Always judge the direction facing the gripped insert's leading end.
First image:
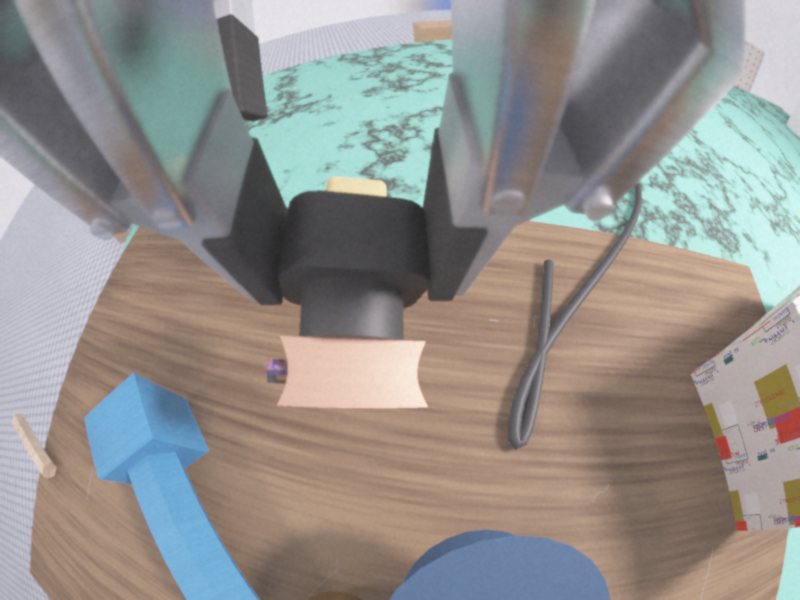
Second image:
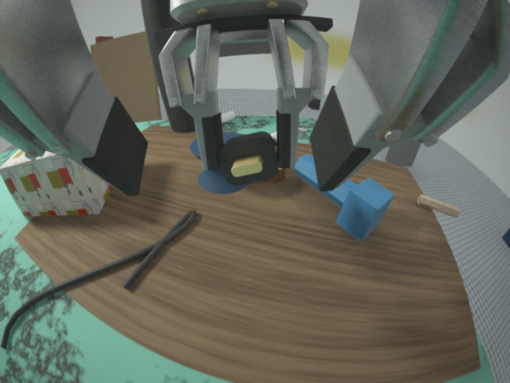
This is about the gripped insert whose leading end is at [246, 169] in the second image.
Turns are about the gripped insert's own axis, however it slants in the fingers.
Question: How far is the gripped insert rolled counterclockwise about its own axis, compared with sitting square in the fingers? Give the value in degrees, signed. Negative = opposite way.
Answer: 11.6
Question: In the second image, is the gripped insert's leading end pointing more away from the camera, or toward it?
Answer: toward
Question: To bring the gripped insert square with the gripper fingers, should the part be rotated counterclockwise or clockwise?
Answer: clockwise
